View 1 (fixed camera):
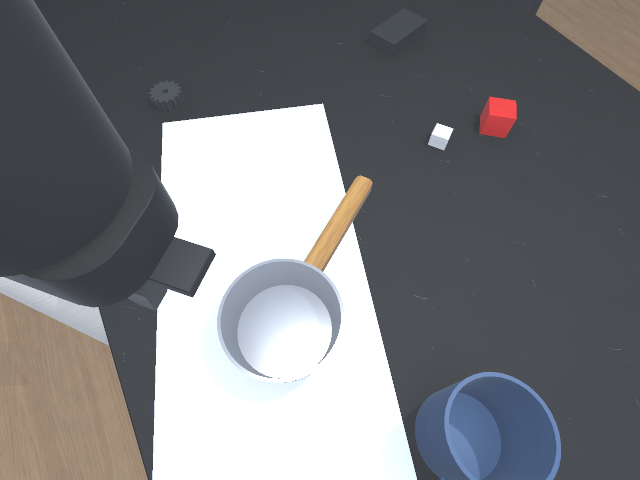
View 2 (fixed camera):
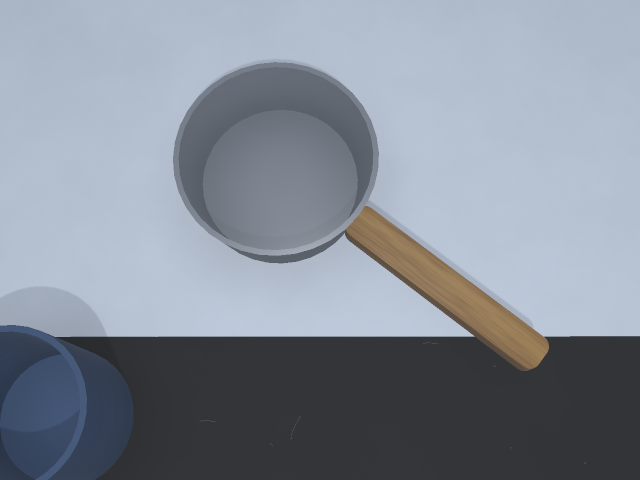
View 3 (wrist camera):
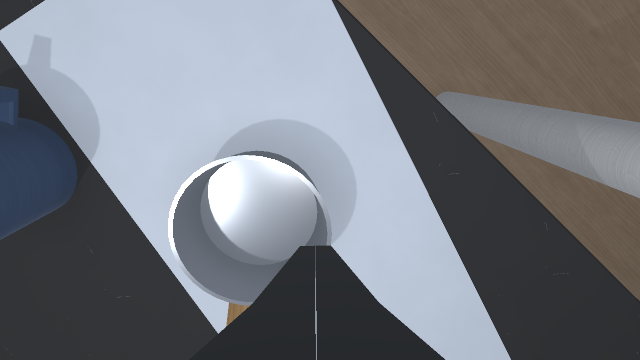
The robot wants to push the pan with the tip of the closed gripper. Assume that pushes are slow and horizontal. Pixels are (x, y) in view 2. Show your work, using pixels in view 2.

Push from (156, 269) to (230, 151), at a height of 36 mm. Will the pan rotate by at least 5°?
Center of mass: (291, 183)
Looking along the push, its line passes 42 mm left of the center of mass.
Pushing on the left turns it clockwise.
Answer: Yes.
